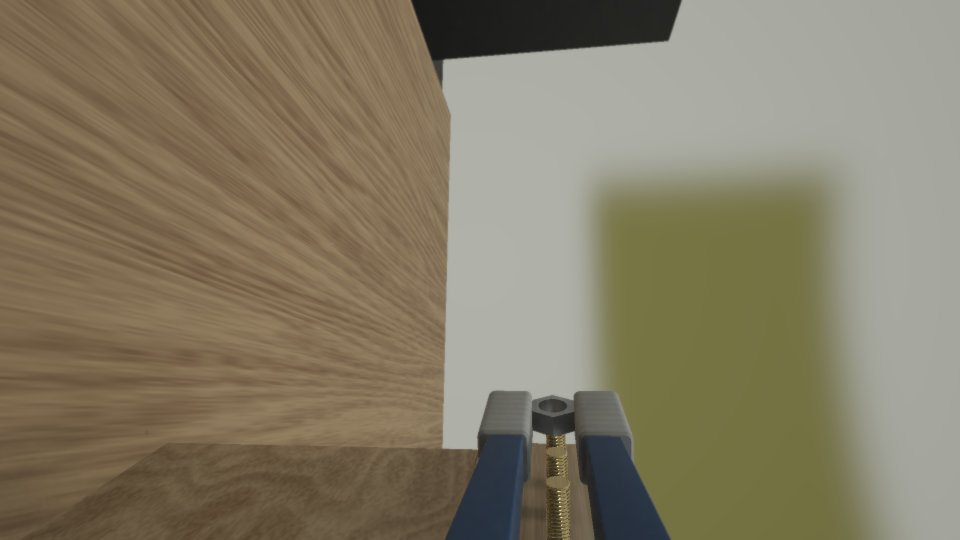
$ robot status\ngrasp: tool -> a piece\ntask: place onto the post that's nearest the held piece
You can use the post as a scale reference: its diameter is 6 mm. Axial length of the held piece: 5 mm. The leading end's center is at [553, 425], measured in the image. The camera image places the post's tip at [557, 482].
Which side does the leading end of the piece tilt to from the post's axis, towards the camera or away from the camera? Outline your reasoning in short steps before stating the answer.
Leading end at [553, 425]
10 mm back along its center line: [552, 385]
If it were straight, that would be at [552, 384]
The difference has a component of 1.0 px towards the camera
At about 1.57 px/mm, that's 1.0 / 1.57 = 0.6 mm
Its rear end leans asin(0.6 / 10) = 3° that way, so its leading end points away from the camera
Final answer: away
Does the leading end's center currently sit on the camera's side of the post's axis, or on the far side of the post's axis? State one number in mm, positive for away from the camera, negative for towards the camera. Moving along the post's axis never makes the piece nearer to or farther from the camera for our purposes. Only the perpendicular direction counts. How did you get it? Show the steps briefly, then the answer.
Leading end at [553, 425], post at [557, 482]
Gap along the axis ≈ 15.4 mm
Pushed straight on, it lands at [555, 487]
Its miss has a component of 5.3 px towards the camera
Scale that way ≈ 2.3 px/mm
Offset = 5.3 / 2.3 = 2.3 mm
Final answer: -2.3
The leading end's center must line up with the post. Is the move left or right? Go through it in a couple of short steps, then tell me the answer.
Leading end at [553, 425], post at [557, 482]
Gap along the axis ≈ 15.4 mm
Pushed straight on, it lands at [555, 487]
Its miss has a component of 2.7 px left
Scale that way ≈ 4.22 px/mm
Offset = 2.7 / 4.22 = 0.6 mm
Final answer: right
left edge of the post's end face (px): [545, 481]
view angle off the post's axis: 60°
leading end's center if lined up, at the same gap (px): [556, 421]
